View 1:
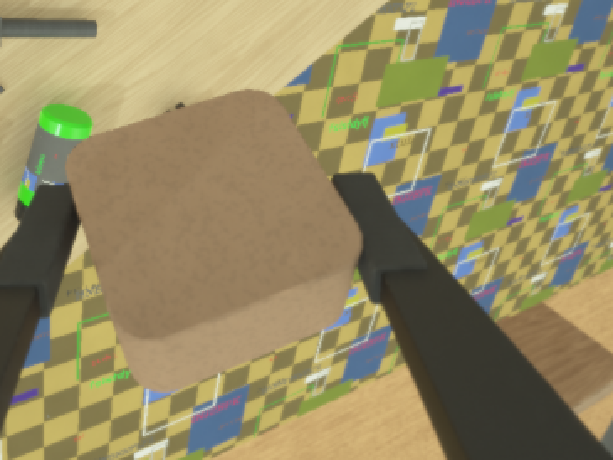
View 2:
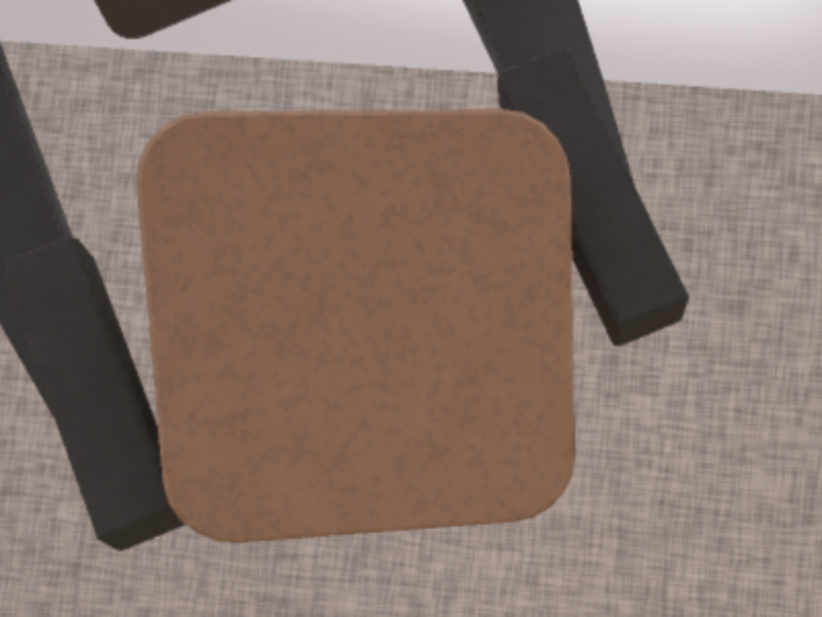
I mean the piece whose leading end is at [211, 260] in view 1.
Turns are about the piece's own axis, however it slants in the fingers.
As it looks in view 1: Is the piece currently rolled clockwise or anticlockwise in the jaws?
anticlockwise

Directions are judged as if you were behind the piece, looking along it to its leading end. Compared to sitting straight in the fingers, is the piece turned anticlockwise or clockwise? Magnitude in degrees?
anticlockwise, 19°

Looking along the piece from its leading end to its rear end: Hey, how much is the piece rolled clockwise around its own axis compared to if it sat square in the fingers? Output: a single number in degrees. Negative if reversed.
19
